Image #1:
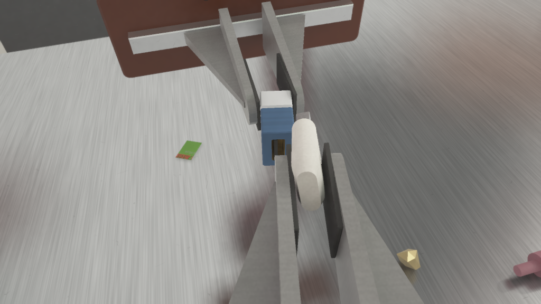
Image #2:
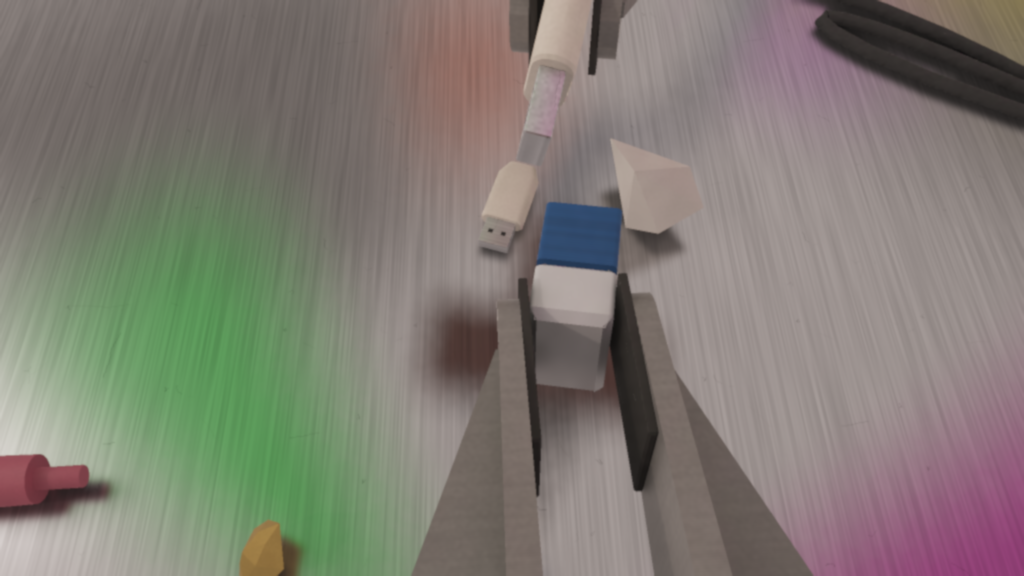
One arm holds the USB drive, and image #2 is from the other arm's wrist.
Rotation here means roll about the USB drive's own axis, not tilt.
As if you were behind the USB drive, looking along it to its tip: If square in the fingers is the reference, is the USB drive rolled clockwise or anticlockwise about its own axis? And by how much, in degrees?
anticlockwise, 10°

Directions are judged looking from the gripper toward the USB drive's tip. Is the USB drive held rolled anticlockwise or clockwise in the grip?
anticlockwise
